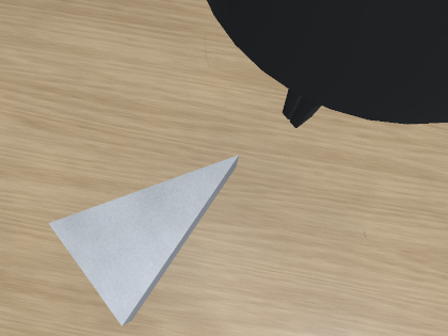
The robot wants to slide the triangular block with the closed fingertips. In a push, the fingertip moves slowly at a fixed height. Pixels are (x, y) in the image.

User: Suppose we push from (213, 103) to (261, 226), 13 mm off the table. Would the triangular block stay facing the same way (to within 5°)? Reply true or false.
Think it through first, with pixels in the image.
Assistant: In the image, it goes mostly down.
The center of mass is at (142, 234).
The push's line passes right of the center of mass.
Pushing down, right of the center of mass, turns it clockwise.
Answer: false
